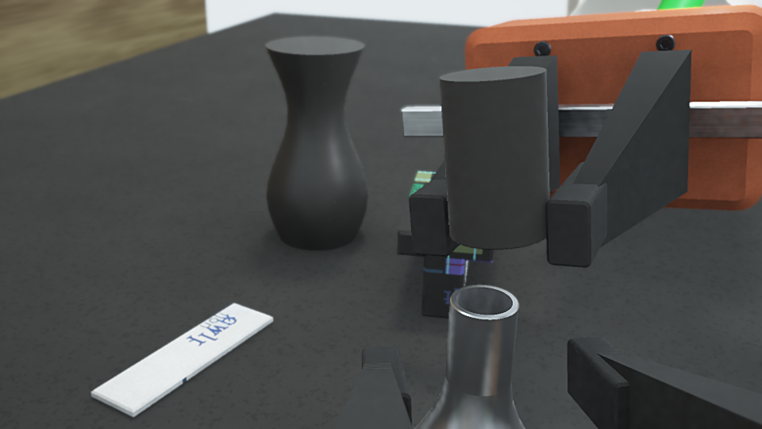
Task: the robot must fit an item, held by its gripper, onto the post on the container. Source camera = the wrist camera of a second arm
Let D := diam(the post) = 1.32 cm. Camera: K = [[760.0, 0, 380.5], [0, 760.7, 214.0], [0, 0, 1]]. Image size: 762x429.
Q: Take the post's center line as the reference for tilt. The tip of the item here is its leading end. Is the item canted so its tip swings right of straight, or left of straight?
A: Right
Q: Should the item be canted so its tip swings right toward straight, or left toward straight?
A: Left
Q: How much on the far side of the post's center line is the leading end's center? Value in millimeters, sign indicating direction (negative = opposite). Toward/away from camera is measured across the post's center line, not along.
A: -2.6
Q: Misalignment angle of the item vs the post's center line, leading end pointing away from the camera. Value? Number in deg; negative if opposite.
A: -4.9
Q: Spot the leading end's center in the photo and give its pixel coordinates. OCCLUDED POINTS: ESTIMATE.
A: (499, 233)
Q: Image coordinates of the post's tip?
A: (484, 300)
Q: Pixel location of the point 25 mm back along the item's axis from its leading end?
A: (493, 94)
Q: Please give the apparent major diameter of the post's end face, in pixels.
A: 69 px
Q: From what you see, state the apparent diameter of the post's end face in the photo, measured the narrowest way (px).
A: 33 px
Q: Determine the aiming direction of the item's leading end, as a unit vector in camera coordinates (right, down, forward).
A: [0.09, 0.95, 0.29]
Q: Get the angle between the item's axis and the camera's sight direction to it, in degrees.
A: 71.2°
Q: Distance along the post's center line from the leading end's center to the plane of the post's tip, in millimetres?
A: 15.5 mm
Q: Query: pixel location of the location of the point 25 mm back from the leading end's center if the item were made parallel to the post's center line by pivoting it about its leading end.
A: (511, 97)
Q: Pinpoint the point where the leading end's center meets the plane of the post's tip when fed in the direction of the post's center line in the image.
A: (493, 308)
